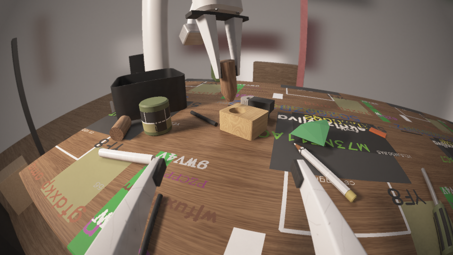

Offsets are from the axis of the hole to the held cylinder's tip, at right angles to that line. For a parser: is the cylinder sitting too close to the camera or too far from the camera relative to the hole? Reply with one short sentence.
It is too far from the camera.
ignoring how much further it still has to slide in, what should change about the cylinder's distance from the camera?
make it closer
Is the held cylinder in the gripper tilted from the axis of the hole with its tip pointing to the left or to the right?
Right
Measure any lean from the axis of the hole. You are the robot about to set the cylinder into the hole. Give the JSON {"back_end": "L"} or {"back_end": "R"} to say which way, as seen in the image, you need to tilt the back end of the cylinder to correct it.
{"back_end": "R"}
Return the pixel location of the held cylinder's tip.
[230, 100]
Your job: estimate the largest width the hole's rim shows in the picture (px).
17 px
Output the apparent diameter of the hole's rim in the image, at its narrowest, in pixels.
6 px
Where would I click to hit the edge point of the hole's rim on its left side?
[228, 110]
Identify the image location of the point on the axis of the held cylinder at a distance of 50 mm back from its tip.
[226, 66]
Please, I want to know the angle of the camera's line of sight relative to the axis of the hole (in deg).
69°
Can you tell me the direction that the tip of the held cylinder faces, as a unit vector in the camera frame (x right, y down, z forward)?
[0.10, 0.84, 0.53]
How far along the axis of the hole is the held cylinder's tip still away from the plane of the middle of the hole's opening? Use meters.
0.0102 m
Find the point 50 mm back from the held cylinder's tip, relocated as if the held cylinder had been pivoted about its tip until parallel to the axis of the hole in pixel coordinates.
[230, 65]
